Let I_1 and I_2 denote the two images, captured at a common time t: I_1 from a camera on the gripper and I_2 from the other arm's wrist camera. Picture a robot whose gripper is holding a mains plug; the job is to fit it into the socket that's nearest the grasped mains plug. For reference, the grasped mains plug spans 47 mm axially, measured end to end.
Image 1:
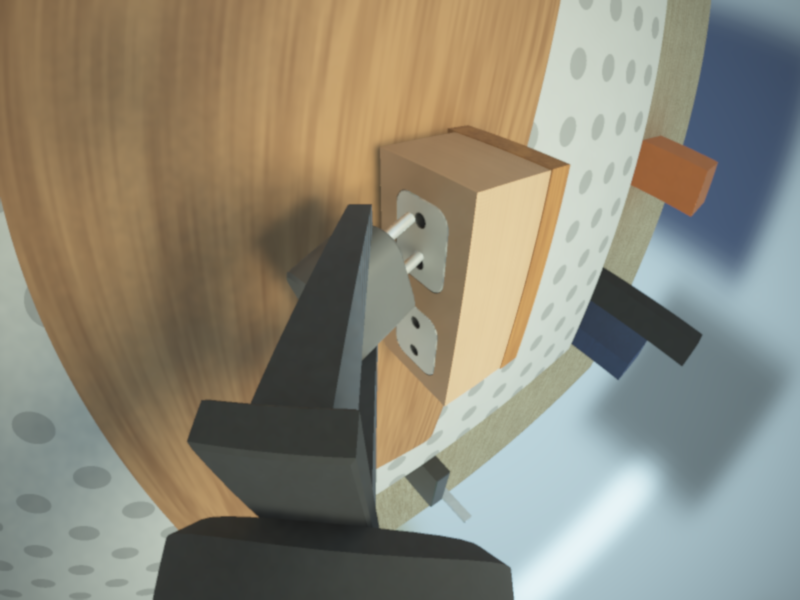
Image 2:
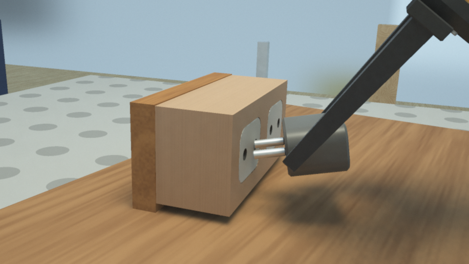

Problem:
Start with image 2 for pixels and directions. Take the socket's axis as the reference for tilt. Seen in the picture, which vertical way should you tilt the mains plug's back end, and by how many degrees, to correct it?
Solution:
Down, 14°
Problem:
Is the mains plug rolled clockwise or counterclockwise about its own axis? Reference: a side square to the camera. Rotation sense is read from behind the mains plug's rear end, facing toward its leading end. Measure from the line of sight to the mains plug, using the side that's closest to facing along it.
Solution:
Counterclockwise
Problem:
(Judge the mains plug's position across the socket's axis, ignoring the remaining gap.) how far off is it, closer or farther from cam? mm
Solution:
closer, 5 mm
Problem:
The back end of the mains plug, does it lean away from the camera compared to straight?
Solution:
Yes
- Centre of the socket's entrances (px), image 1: [419, 242]
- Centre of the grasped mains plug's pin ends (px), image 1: [415, 236]
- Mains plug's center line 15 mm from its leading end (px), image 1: [387, 261]
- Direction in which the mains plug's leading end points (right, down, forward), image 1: [0.67, -0.65, 0.36]
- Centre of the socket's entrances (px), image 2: [250, 149]
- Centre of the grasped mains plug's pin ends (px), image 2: [253, 149]
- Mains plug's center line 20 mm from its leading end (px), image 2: [291, 145]
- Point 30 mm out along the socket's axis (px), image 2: [305, 156]
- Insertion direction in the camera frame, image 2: [-0.95, -0.12, 0.30]
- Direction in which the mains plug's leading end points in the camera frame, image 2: [-0.99, 0.11, 0.08]
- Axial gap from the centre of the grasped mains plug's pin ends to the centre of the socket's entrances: 3 mm
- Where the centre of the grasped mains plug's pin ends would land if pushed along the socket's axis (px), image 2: [247, 148]
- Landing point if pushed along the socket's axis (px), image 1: [422, 233]
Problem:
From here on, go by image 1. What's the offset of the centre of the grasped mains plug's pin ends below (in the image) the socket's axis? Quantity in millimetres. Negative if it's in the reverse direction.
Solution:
-3
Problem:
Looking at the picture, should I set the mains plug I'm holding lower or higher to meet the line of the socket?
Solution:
lower
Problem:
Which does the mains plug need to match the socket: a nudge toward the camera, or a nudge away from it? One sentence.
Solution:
It needs a nudge away from the camera.
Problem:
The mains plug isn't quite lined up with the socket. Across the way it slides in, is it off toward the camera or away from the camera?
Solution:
toward
